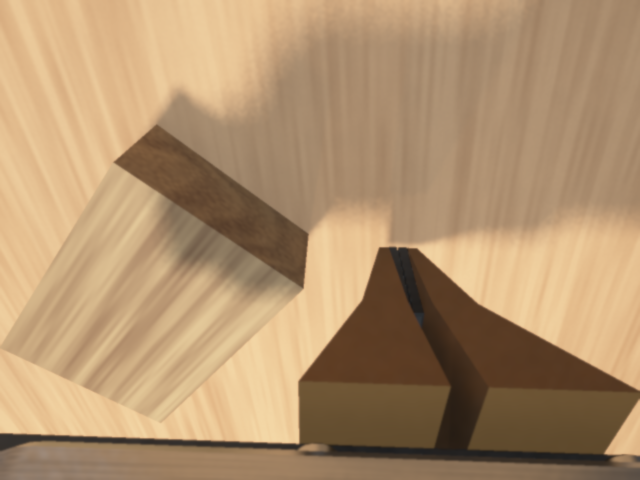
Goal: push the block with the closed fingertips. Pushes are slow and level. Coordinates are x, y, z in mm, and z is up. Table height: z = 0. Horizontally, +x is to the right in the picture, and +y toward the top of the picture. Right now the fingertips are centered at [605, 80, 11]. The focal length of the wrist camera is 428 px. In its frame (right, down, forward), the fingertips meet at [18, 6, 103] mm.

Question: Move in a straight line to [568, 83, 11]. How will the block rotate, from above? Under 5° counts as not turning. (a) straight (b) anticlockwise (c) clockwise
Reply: b
